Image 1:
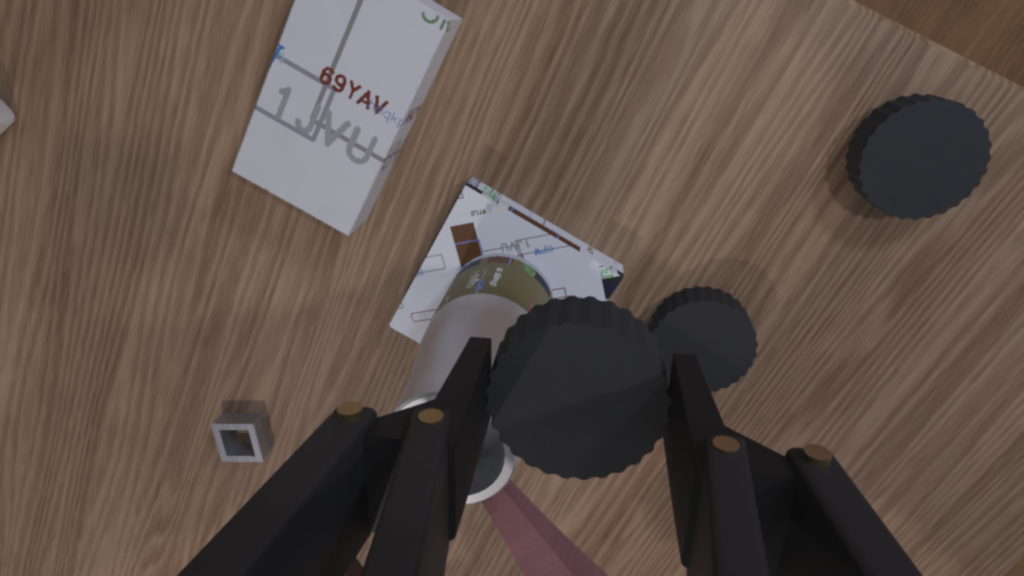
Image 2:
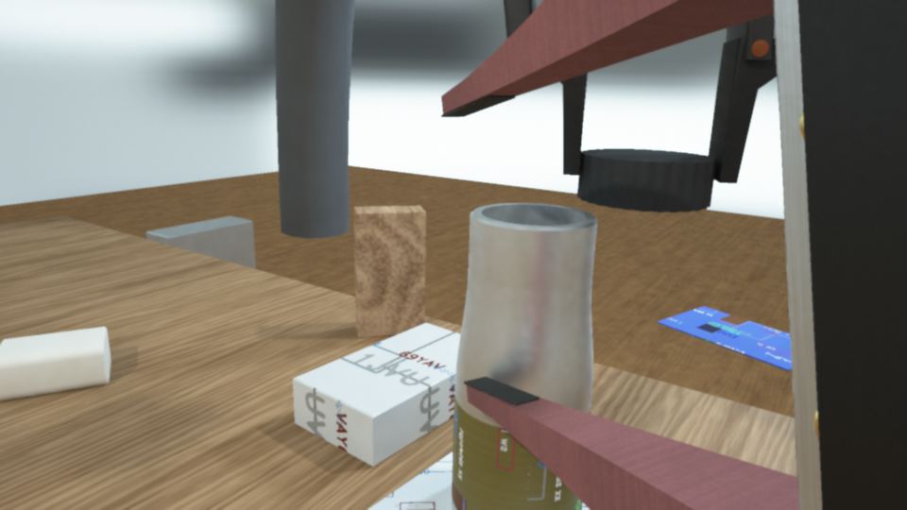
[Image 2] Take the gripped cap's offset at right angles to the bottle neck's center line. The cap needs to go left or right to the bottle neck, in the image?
Left
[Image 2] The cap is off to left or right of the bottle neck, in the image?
Right
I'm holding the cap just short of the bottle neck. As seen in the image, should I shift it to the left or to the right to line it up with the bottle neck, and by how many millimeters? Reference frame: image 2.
To the left, 32.4 mm
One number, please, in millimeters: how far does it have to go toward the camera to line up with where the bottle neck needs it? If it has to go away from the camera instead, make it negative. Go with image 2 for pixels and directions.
+29.6 mm
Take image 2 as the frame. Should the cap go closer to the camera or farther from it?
Closer
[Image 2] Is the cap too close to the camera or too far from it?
Too far
